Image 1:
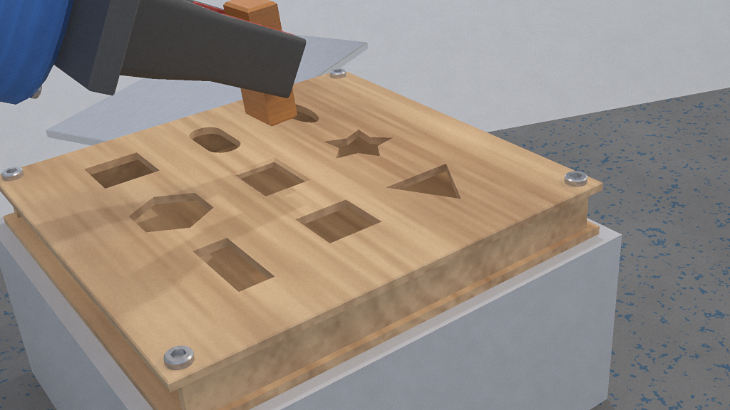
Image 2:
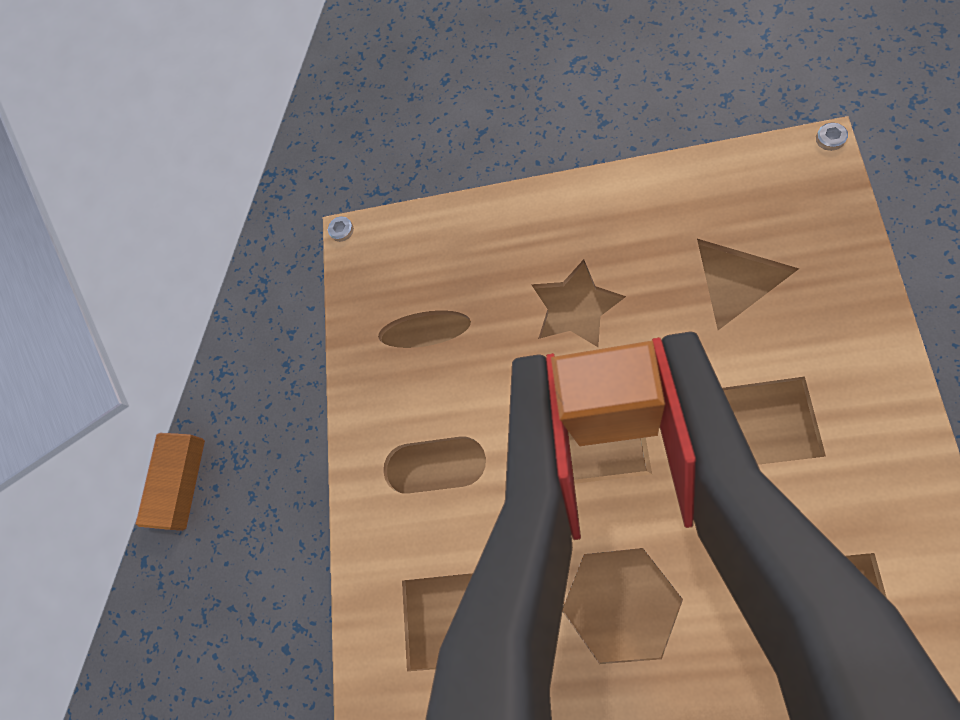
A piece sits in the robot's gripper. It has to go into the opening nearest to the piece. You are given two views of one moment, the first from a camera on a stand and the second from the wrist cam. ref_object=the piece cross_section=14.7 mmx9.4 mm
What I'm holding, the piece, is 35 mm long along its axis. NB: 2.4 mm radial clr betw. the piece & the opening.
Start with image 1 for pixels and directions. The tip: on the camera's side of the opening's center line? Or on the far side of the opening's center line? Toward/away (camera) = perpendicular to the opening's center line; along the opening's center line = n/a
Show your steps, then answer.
Tip at (271, 116), opening at (270, 176)
Gap along the axis ≈ 21.0 mm
Pushed straight in, it lands at (279, 179)
Its miss has a component of 4.4 px towards the camera
Scale that way ≈ 1.43 px/mm
Offset = 4.4 / 1.43 = 3.1 mm
=> Camera's side
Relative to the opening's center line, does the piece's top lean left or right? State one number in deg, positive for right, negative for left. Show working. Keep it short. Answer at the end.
Tip at (271, 116)
30 mm back along its center line: (252, 19)
If it were straight, that would be at (259, 18)
The difference has a component of 7.2 px left
At about 3.57 px/mm, that's 7.2 / 3.57 = 2.0 mm
Its top leans asin(2.0 / 30) = 4° that way, so its tip points right
=> -4
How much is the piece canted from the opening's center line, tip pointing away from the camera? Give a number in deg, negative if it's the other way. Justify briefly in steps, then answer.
If it were straight, the piece would be seen about 67° from end-on
It's seen about 69° from end-on
Its top leans 69 - 67 = 2° away from the camera, so its tip points towards the camera
=> -2
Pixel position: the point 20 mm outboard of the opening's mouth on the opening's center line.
(262, 117)
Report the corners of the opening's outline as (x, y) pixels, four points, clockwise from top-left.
(235, 172), (273, 159), (306, 179), (266, 194)
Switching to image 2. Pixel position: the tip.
(614, 417)
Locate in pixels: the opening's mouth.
(596, 443)
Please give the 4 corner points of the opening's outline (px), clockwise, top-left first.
(548, 418), (635, 406), (646, 470), (557, 481)
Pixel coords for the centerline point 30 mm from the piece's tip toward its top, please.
(607, 386)
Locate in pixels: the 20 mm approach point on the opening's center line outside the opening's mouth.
(594, 425)
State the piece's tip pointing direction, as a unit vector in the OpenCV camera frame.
[0.23, 0.24, 0.94]
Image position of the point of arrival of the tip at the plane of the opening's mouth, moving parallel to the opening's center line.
(613, 437)
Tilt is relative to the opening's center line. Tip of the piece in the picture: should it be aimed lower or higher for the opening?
lower
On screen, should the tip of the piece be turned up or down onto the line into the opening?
down
